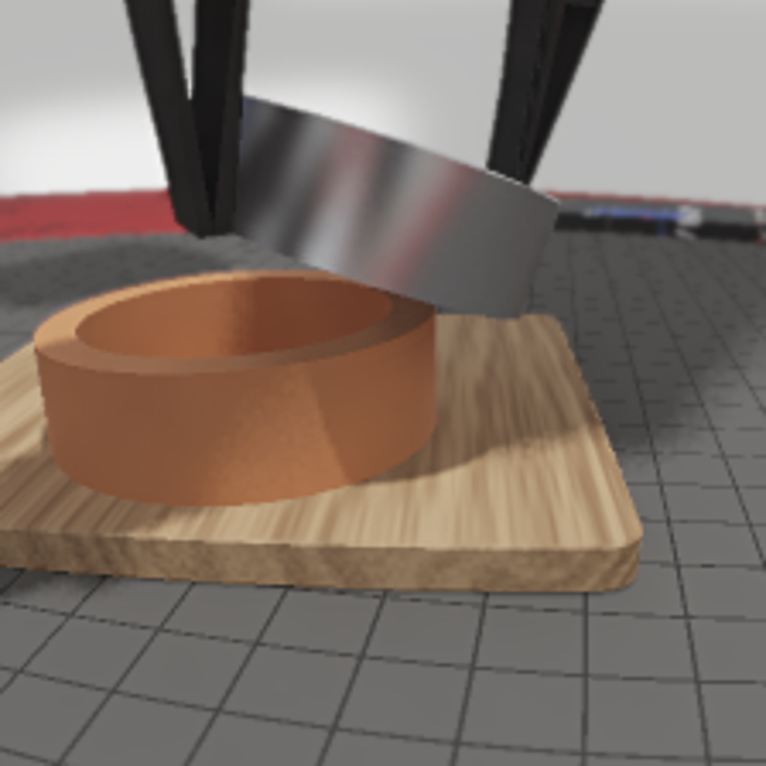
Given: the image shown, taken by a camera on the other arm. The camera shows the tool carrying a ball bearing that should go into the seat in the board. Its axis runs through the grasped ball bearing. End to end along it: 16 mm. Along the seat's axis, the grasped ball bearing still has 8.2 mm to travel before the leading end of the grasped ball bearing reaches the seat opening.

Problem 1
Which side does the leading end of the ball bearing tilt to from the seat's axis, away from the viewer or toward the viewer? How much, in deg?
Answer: Toward, 2°
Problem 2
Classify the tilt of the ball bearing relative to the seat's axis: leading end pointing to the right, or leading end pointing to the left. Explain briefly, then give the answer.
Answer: Leading end at (359, 258)
10 mm back along its center line: (383, 185)
If it were straight, that would be at (355, 182)
The difference has a component of 27.8 px to the right
At about 7.73 px/mm, that's 27.8 / 7.73 = 3.6 mm
Its back end leans asin(3.6 / 10) = 21° that way, so its leading end points to the left
So: Left
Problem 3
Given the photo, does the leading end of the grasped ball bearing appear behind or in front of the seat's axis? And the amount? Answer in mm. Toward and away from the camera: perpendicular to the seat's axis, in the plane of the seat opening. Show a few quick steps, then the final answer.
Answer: Leading end at (359, 258), seat at (233, 310)
Gap along the axis ≈ 8.2 mm
Pushed straight in, it lands at (362, 318)
Its miss has a component of 16.2 px toward the viewer
Scale that way ≈ 1.76 px/mm
Offset = 16.2 / 1.76 = 9.2 mm
So: In front, 9.2 mm
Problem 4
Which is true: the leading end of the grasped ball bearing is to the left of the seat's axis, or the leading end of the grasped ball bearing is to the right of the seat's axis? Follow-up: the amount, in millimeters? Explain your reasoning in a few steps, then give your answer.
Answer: Leading end at (359, 258), seat at (233, 310)
Gap along the axis ≈ 8.2 mm
Pushed straight in, it lands at (362, 318)
Its miss has a component of 128.1 px to the right
Scale that way ≈ 7.25 px/mm
Offset = 128.1 / 7.25 = 17.7 mm
So: Right, 17.7 mm
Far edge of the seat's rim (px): (240, 278)
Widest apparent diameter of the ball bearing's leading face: 342 px
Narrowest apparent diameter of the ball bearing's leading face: 38 px
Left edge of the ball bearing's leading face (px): (195, 208)
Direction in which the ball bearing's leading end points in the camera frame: [-0.30, 0.91, 0.29]
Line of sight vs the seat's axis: 76°
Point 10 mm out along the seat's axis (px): (227, 242)
